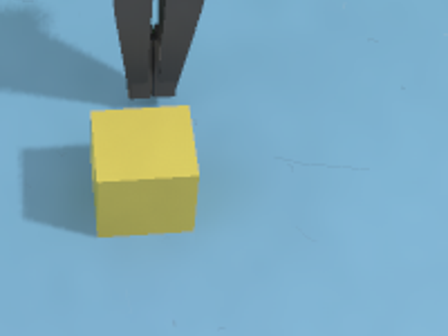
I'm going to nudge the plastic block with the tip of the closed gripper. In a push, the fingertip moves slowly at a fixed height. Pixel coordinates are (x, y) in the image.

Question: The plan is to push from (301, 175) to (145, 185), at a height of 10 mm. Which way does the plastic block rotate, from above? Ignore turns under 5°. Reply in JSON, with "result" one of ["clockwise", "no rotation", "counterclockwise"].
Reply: {"result": "no rotation"}
